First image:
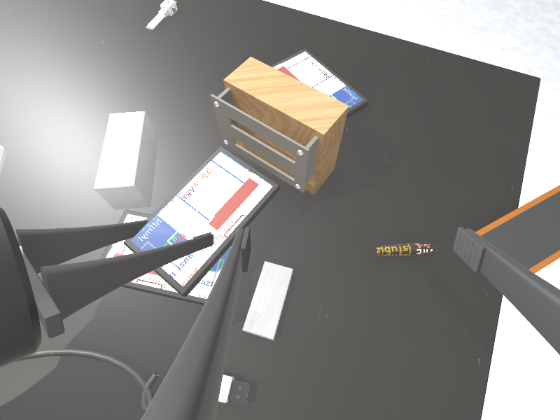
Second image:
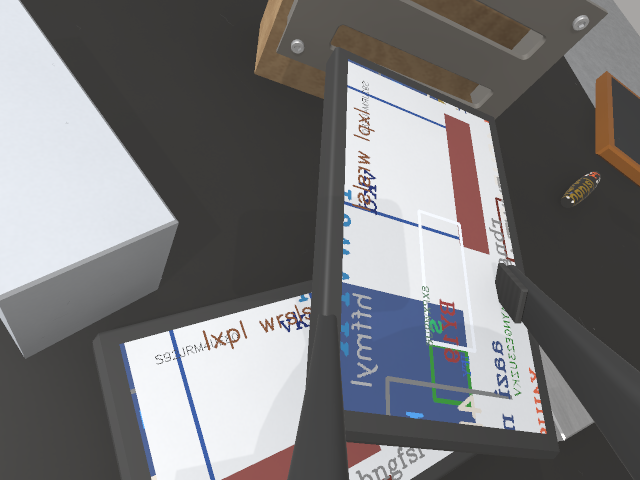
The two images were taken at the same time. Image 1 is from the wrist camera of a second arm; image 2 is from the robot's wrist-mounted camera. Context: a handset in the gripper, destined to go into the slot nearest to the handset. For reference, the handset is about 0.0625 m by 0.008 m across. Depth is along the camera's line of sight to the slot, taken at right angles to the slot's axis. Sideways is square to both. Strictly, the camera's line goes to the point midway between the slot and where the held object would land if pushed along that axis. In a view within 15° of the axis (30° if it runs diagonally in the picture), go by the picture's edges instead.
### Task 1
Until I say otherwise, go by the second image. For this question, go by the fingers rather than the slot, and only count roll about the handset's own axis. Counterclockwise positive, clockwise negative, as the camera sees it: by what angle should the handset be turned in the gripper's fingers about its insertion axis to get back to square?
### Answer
25.3°

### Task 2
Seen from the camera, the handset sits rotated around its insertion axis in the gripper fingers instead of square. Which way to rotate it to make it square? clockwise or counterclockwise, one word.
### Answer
counterclockwise

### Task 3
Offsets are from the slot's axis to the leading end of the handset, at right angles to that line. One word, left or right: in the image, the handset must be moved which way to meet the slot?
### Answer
right

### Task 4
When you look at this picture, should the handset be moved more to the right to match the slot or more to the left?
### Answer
right

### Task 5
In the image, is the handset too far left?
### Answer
Yes

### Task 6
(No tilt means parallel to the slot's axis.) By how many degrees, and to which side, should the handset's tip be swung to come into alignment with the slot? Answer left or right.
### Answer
3.4 degrees, left

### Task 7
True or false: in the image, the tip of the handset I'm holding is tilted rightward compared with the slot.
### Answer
True

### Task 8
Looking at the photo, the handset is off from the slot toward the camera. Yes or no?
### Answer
Yes

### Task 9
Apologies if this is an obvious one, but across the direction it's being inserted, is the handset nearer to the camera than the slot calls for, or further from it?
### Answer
nearer
